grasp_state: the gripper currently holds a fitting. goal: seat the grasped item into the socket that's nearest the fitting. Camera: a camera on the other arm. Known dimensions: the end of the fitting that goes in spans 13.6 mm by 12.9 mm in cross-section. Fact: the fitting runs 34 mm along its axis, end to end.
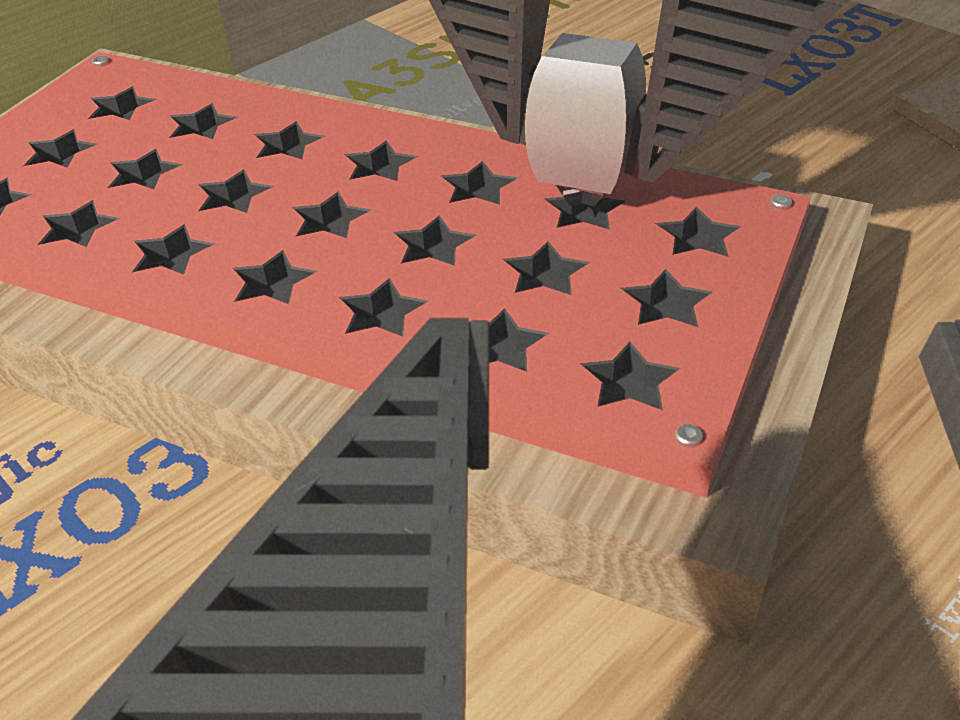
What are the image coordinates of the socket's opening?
[584, 207]

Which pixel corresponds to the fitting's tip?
[581, 197]

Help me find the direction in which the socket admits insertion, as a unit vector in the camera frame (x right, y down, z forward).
[0.03, 0.72, 0.69]

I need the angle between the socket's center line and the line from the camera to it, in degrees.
55

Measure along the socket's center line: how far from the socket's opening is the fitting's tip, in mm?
1 mm

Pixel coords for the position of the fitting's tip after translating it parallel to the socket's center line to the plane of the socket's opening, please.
[581, 201]

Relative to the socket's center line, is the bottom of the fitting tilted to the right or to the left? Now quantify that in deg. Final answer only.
1 degree left

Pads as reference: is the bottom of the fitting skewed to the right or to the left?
Right

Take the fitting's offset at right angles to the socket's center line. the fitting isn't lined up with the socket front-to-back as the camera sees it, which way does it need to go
forward, toward the camera

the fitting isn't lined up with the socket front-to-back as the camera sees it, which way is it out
back, away from the camera

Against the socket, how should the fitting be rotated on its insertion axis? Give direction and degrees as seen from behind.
Clockwise 4°

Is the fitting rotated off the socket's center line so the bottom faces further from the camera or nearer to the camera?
Nearer

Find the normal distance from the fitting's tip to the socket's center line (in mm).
2
